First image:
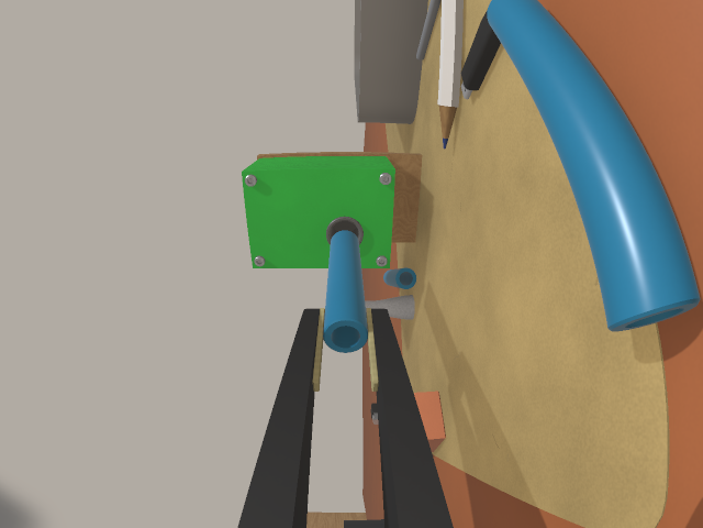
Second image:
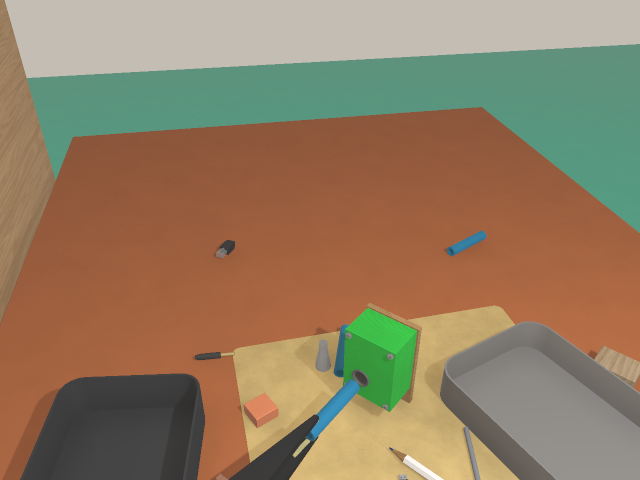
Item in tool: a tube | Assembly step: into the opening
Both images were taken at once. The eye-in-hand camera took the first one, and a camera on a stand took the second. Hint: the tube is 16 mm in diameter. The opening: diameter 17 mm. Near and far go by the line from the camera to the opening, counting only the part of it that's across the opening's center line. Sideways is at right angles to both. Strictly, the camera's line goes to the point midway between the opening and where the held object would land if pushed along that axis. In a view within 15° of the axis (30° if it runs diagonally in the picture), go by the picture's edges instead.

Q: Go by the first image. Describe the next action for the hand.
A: It's lined up and straight, so slide it straight in.
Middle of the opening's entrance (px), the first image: (344, 235)
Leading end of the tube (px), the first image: (344, 243)
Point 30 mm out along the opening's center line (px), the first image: (344, 257)
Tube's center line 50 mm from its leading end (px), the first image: (345, 291)
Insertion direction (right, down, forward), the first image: [0.00, -0.46, 0.89]
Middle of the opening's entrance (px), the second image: (360, 378)
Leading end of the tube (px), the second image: (353, 385)
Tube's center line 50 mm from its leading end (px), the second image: (326, 415)
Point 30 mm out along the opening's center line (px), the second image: (344, 395)
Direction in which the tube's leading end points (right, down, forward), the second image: [0.60, -0.44, 0.66]
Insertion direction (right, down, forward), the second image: [0.60, -0.44, 0.67]
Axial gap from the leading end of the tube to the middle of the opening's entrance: 12.7 mm
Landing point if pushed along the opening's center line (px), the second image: (360, 378)
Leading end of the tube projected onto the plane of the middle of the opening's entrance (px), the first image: (344, 234)
